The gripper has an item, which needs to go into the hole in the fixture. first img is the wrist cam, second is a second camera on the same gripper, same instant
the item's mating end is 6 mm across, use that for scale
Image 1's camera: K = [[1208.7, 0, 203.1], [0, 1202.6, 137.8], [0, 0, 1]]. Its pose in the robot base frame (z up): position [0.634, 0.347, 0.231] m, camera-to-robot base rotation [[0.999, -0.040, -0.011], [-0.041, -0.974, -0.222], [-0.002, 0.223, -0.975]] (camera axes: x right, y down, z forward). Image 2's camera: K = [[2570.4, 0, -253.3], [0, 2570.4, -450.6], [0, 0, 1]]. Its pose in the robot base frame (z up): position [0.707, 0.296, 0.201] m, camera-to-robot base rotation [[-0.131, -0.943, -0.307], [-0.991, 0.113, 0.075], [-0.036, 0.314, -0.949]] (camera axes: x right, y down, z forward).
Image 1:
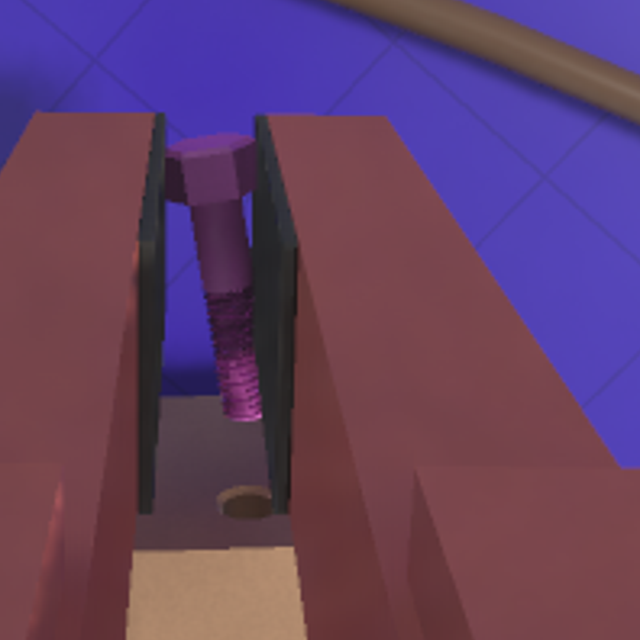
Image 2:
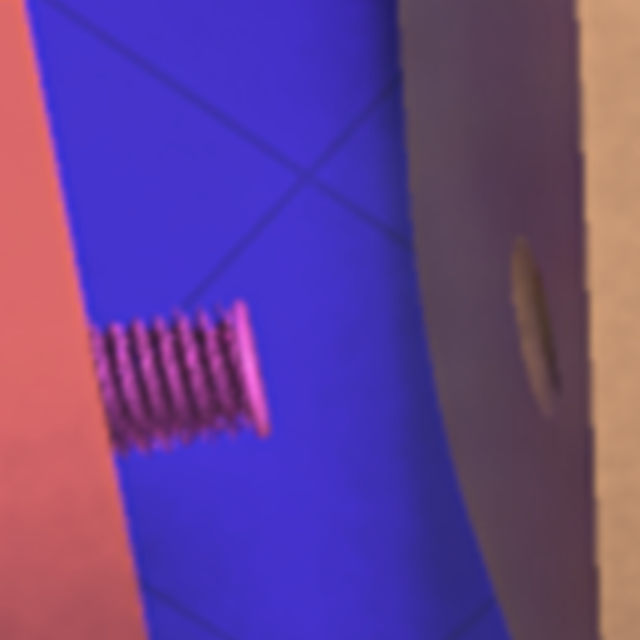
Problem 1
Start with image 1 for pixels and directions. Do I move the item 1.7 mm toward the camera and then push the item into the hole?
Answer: No. That move goes the wrong way. Swing the item's back end 7° right and 3° toward the camera, pivoting on its tip. Shift the item 1.7 mm away from the camera. Then guide it straight in.

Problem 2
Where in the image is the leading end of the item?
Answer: (249, 410)

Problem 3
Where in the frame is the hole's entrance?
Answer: (248, 502)

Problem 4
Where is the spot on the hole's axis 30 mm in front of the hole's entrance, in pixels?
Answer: (239, 256)

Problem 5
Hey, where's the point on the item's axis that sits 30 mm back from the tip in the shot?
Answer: (207, 151)

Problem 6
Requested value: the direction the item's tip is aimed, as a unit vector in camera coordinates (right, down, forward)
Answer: [0.16, 0.97, 0.17]

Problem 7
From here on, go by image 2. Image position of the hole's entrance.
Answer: (534, 326)

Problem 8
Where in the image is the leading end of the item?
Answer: (257, 367)

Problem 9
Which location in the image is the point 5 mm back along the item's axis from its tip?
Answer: (143, 385)

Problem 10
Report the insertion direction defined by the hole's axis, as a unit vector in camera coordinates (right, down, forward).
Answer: [0.99, -0.11, -0.07]

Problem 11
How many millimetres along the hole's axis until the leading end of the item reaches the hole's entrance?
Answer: 12.3 mm

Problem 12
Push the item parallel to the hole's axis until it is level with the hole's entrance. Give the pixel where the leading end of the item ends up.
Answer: (544, 342)

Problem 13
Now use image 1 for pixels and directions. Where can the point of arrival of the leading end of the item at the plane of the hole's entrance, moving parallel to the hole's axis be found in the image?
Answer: (252, 509)
